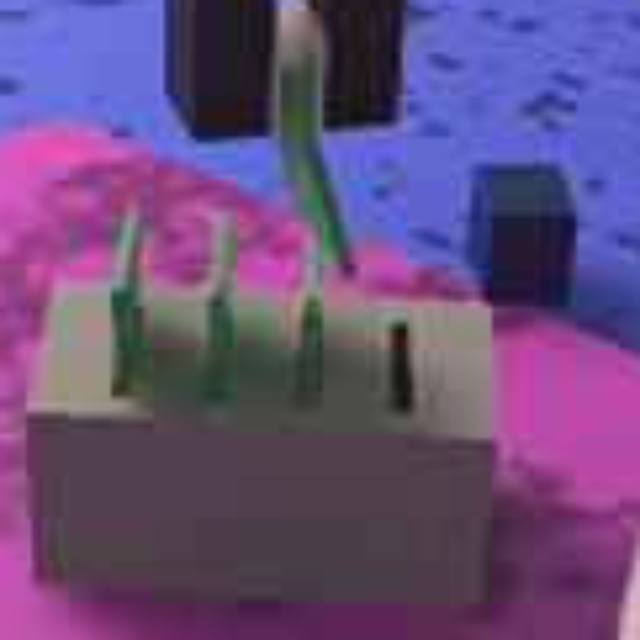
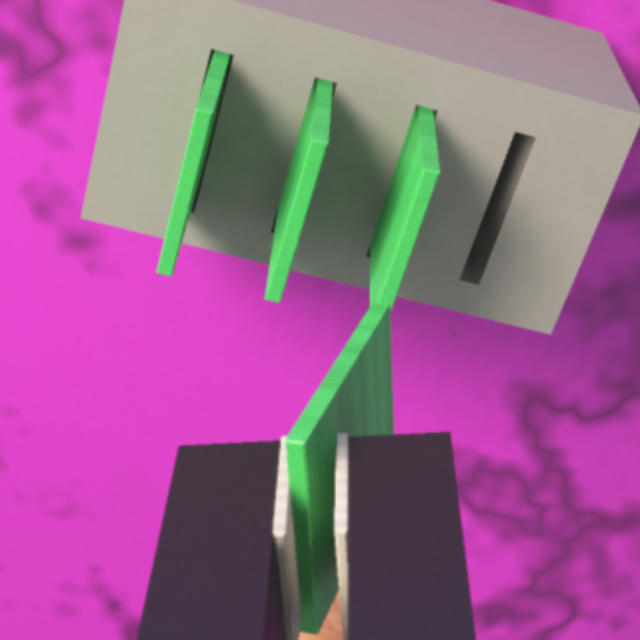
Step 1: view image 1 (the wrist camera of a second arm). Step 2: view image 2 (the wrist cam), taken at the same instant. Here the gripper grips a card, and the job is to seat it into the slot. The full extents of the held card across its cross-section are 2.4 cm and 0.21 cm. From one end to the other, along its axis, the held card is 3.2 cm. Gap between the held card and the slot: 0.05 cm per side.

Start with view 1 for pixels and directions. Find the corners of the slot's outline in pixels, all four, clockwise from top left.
(391, 321), (410, 322), (411, 413), (391, 412)

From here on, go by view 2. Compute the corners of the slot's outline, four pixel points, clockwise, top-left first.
(514, 131), (536, 137), (479, 285), (459, 280)

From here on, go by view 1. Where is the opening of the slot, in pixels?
(401, 366)

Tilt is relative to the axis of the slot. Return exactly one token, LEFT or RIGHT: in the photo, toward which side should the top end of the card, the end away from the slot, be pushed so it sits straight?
RIGHT

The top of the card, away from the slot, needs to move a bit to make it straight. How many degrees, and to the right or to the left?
17° to the right

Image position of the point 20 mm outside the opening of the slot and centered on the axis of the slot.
(410, 258)

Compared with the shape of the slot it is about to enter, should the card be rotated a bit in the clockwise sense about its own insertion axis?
Yes

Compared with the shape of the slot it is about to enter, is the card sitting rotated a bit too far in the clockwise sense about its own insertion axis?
No

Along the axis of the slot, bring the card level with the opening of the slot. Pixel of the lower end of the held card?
(316, 411)

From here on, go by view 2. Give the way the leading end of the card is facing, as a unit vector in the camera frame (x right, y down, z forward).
[0.26, -0.38, 0.89]

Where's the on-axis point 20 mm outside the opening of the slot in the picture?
(510, 281)

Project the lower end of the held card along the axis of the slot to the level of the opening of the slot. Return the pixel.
(383, 267)

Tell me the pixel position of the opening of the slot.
(496, 210)

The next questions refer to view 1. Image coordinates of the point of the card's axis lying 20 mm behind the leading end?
(290, 124)

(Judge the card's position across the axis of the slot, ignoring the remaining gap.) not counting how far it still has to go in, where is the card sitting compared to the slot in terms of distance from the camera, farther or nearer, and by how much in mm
nearer, 14.0 mm

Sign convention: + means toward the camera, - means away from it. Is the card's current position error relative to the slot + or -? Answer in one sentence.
The error is +.

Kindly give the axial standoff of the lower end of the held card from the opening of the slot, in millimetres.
30.2 mm

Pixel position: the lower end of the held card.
(326, 243)

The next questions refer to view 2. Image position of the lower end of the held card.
(385, 387)

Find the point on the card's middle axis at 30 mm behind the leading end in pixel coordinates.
(307, 530)

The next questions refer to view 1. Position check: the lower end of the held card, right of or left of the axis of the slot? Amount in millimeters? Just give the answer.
left, 12.6 mm

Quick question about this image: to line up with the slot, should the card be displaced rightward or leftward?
It should be displaced rightward.
